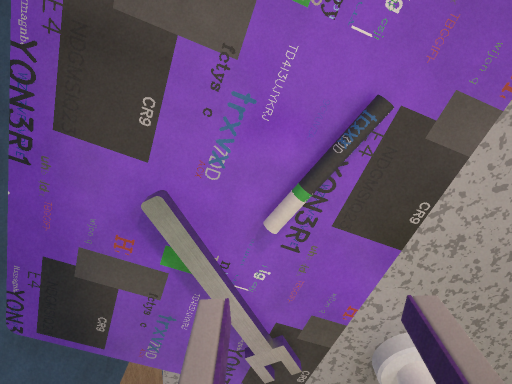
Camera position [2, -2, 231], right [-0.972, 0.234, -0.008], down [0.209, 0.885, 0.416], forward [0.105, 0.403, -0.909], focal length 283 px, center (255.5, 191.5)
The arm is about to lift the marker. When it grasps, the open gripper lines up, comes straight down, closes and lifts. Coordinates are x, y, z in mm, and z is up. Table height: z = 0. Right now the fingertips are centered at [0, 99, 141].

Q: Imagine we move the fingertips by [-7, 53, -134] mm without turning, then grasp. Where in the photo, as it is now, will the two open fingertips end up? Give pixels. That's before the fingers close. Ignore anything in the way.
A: [265, 236] and [346, 234]

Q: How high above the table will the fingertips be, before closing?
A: 7 mm

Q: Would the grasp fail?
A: Yes
